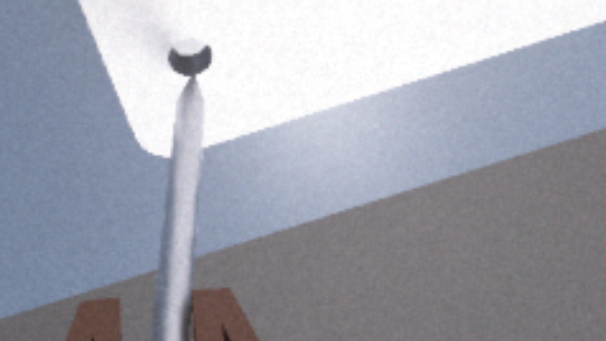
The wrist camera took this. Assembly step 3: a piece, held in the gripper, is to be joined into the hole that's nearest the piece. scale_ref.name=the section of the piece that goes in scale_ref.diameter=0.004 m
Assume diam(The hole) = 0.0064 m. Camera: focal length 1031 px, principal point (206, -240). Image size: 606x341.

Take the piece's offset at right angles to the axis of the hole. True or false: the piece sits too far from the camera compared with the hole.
True
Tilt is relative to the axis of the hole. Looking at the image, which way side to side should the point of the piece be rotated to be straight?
Left
